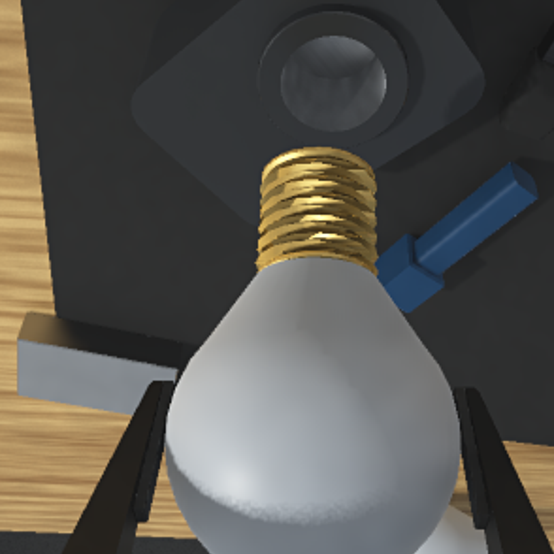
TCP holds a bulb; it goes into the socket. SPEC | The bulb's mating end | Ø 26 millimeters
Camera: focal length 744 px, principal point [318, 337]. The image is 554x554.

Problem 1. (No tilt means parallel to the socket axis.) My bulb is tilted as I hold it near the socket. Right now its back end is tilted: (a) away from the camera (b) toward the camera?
a
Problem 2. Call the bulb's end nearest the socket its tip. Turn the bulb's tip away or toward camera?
away
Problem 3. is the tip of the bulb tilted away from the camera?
no
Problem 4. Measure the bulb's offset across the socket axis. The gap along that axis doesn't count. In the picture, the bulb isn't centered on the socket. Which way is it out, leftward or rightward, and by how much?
Leftward, 3 mm
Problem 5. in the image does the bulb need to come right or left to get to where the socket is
right
